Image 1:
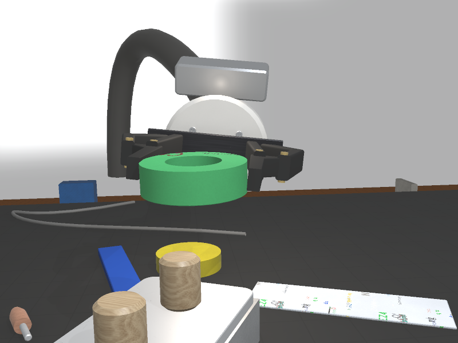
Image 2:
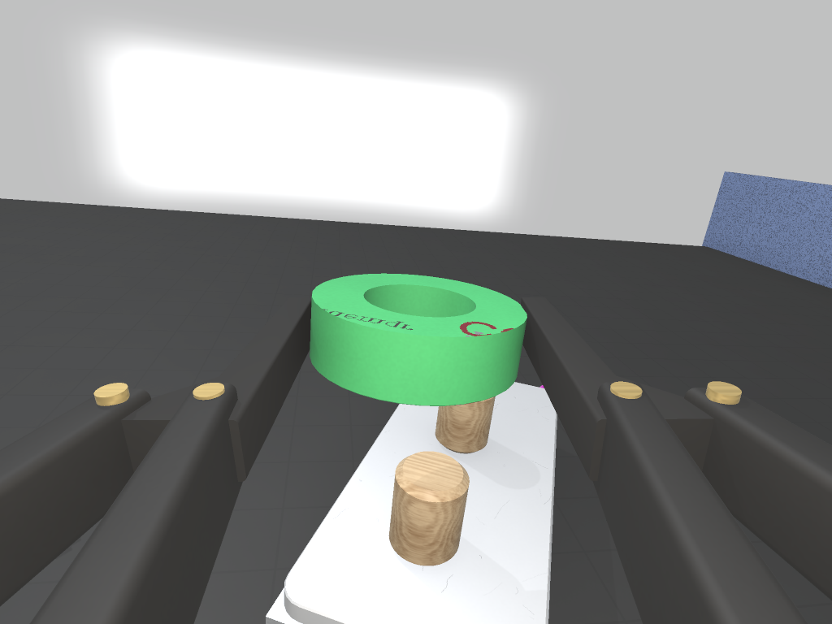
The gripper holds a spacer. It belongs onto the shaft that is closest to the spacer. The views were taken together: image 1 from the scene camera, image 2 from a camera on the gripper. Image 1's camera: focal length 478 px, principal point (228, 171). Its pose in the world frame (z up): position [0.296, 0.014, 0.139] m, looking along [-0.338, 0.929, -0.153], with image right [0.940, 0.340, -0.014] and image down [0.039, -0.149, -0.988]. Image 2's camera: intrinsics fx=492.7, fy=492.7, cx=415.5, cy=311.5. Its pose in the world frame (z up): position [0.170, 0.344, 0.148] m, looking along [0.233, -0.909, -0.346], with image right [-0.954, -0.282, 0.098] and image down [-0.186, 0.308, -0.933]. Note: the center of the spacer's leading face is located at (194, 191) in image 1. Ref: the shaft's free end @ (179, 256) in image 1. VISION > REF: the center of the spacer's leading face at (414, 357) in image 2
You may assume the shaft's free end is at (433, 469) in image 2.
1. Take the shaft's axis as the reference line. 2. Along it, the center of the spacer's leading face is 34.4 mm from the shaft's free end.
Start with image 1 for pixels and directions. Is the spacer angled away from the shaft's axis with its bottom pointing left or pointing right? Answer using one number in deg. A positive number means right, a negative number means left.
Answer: 0

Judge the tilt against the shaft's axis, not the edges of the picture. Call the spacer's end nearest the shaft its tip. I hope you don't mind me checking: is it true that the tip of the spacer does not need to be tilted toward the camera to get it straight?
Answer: No

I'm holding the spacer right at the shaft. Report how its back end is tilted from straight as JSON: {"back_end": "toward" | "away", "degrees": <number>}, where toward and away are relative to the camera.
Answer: {"back_end": "toward", "degrees": 3}

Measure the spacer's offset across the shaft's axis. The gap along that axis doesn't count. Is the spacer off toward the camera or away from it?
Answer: toward
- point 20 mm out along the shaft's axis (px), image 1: (178, 218)
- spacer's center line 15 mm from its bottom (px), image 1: (193, 162)
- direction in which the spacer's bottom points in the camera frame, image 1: [0.02, 0.98, 0.21]
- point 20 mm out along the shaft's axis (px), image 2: (441, 409)
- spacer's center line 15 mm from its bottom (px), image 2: (419, 302)
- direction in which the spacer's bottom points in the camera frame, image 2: [-0.10, 0.95, 0.30]
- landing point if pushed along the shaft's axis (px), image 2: (402, 465)
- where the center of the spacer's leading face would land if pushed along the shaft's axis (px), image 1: (196, 257)

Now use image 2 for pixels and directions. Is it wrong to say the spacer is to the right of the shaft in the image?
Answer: Yes
